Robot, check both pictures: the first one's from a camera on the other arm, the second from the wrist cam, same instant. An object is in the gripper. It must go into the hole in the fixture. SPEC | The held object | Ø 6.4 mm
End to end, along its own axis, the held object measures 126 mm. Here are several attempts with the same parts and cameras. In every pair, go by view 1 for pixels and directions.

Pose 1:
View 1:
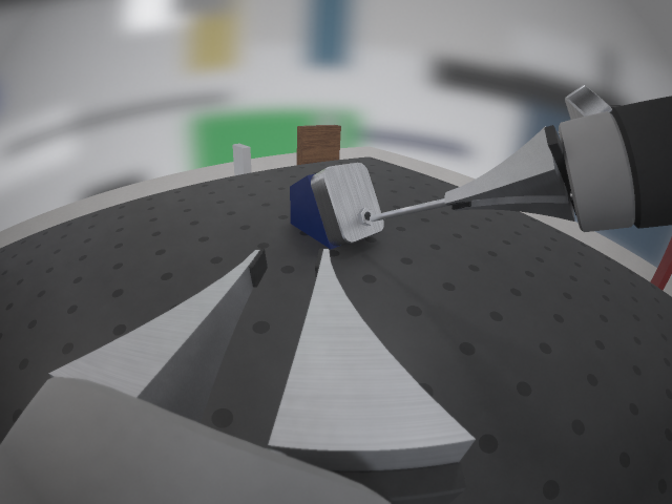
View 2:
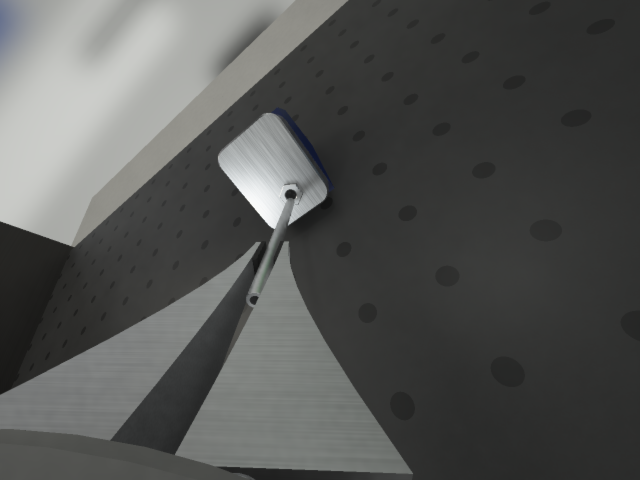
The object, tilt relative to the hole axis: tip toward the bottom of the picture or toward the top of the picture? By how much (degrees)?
1° up
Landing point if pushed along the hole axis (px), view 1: (367, 219)

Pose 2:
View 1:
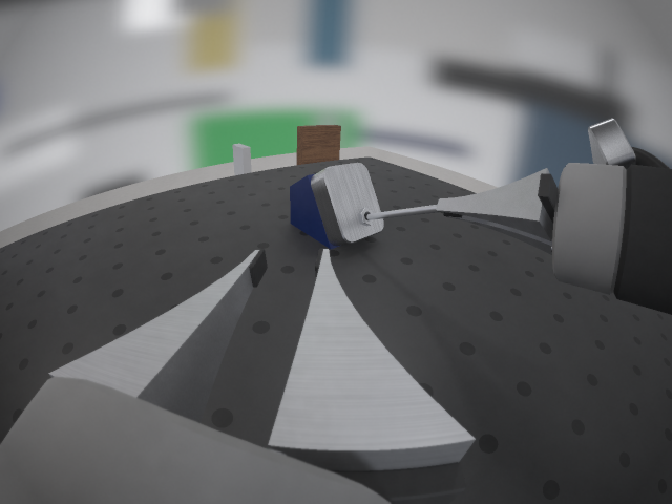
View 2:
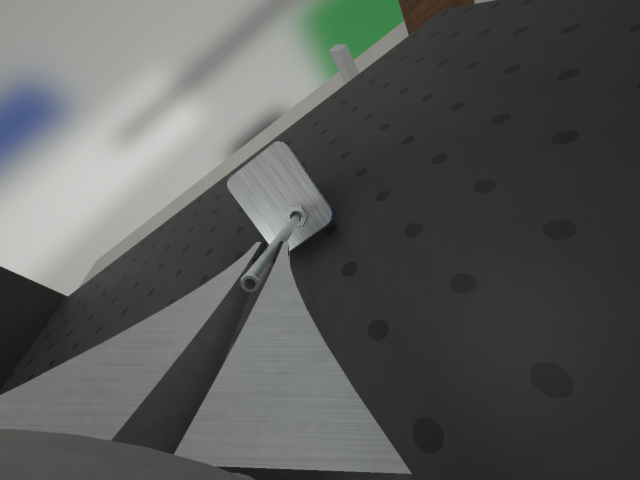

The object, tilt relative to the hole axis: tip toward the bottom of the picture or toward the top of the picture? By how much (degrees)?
5° up
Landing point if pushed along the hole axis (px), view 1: (368, 217)

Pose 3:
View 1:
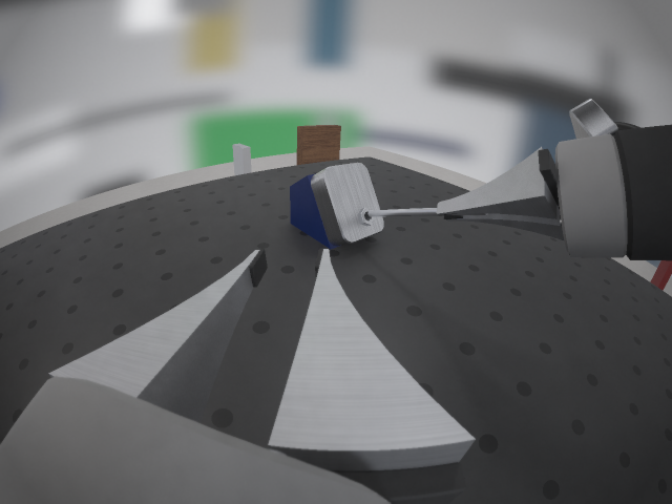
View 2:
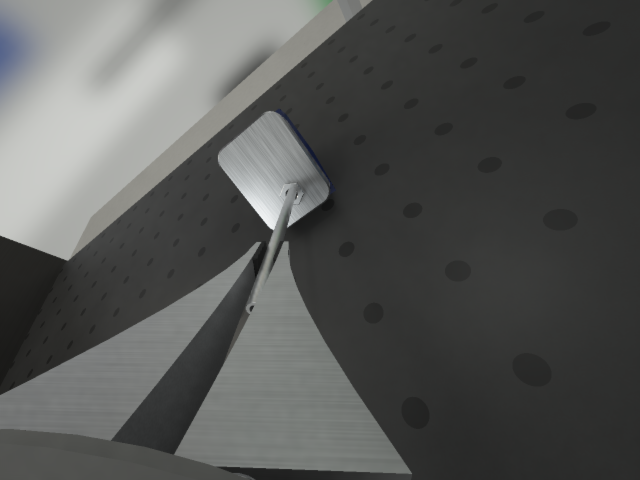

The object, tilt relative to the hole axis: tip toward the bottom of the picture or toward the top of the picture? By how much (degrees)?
9° up
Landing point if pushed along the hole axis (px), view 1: (369, 214)

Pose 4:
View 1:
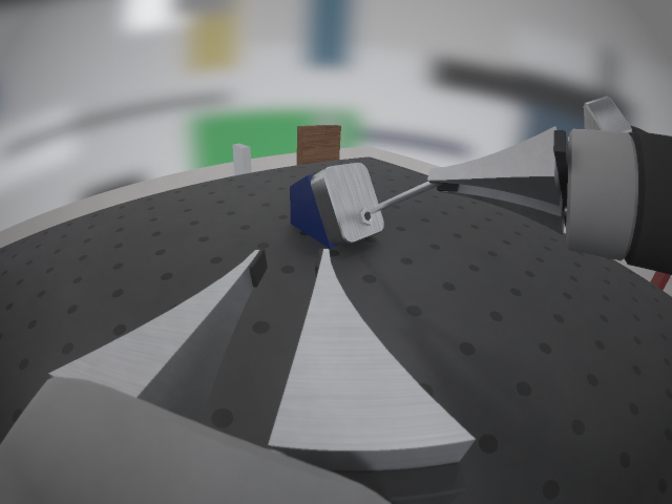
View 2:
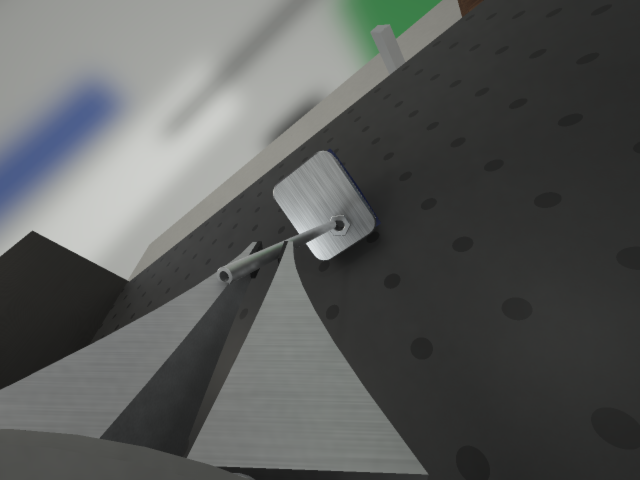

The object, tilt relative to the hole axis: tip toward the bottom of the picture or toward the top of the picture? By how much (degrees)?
5° down
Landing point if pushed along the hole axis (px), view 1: (365, 212)

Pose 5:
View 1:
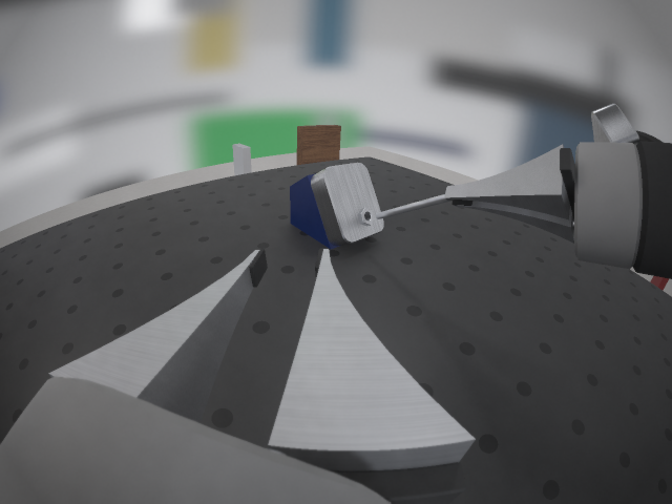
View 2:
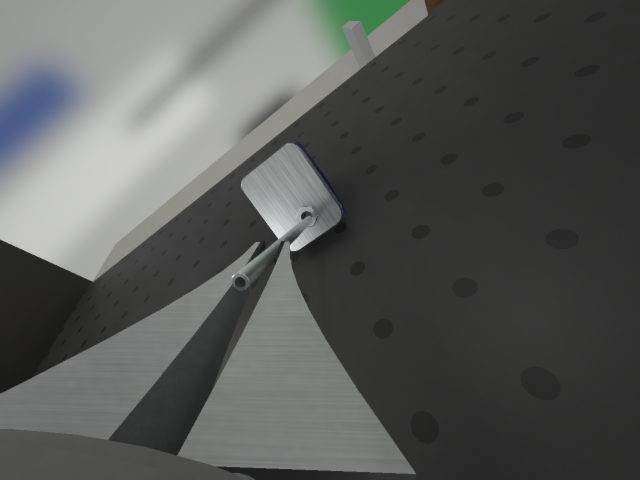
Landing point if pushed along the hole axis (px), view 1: (370, 218)
